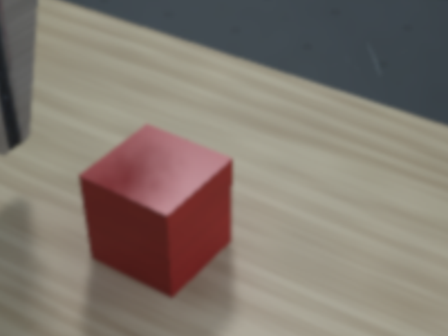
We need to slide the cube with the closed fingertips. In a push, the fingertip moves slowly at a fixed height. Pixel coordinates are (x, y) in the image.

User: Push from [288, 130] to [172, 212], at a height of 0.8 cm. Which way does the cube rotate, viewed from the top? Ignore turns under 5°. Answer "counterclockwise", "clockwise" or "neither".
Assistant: neither
